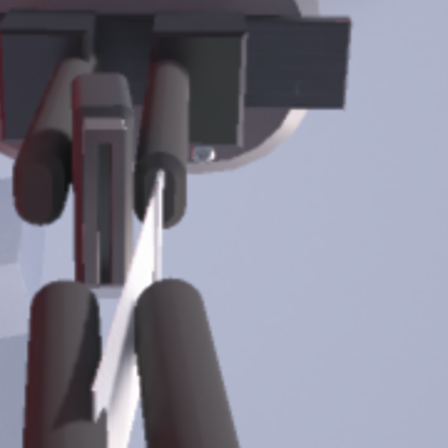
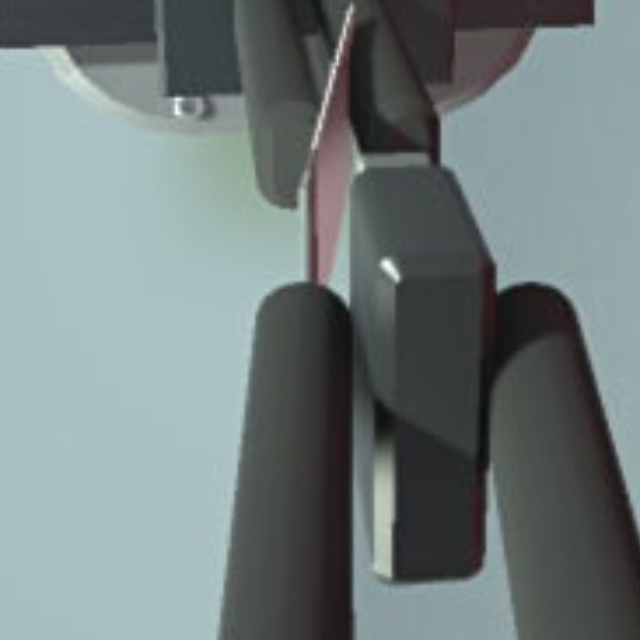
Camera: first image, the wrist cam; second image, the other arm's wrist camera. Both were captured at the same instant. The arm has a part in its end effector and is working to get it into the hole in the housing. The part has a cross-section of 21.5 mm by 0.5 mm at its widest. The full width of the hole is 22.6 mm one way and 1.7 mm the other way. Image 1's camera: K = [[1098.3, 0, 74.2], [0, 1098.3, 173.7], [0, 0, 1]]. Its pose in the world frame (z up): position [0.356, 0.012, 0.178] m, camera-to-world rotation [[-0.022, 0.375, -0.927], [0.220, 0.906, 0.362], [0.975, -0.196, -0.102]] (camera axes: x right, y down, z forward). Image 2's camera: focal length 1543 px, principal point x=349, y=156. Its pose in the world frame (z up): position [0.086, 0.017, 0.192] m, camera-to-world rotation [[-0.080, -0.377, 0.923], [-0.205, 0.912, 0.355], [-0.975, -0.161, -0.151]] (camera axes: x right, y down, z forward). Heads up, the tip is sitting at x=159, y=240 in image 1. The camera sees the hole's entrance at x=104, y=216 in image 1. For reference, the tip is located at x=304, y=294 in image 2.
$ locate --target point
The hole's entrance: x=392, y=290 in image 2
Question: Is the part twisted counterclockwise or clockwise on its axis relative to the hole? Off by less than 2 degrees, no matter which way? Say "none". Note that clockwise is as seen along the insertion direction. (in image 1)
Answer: none
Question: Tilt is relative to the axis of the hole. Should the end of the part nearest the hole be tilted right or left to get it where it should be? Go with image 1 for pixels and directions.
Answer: left
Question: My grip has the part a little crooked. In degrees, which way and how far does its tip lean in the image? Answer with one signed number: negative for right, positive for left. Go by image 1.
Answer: -11°
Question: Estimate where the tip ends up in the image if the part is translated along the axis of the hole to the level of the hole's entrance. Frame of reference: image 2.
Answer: x=307, y=315
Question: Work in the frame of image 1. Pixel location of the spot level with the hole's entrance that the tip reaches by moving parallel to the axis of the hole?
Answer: x=157, y=228
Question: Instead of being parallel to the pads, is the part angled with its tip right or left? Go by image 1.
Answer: Right
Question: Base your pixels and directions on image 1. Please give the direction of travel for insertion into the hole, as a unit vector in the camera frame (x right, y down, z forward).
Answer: [-0.01, -0.37, 0.93]
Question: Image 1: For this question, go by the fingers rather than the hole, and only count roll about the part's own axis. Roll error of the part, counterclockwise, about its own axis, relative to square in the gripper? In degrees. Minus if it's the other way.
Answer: 0
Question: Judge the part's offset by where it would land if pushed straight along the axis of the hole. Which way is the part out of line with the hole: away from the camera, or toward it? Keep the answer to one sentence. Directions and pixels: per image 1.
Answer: It is out of line away from the camera.
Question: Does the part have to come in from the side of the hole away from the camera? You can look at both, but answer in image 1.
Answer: Yes
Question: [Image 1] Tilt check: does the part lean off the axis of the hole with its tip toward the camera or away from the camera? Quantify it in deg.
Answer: Away, 2 degrees
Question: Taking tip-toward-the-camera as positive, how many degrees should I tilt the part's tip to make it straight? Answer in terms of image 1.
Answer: 2 degrees
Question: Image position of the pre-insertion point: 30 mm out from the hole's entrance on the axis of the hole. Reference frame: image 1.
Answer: x=113, y=317
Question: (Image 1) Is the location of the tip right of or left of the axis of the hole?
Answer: Right
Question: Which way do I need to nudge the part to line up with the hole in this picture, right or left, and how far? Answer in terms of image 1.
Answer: Left, 7 mm
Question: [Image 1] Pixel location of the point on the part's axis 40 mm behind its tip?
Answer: x=119, y=391
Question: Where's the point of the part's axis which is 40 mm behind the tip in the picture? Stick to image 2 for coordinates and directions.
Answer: x=340, y=134
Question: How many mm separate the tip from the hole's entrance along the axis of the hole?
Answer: 4 mm
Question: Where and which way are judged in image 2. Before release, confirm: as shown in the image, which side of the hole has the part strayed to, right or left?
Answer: Left
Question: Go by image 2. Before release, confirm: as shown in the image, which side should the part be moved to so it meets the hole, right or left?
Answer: Right
